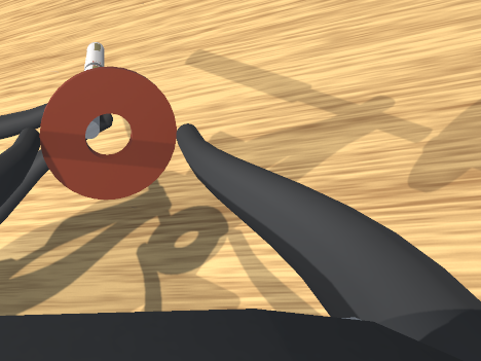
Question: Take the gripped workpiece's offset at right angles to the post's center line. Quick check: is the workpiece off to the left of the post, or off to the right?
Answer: It's off to the right.
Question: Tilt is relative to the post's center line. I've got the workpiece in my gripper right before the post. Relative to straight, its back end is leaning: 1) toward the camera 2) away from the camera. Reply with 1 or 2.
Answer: 1
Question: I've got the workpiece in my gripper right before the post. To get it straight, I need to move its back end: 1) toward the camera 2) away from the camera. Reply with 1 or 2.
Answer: 2
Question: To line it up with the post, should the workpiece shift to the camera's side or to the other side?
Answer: the other side
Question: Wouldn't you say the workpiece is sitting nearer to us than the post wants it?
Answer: Yes
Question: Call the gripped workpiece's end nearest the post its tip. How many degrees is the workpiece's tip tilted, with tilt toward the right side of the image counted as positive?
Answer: -4°
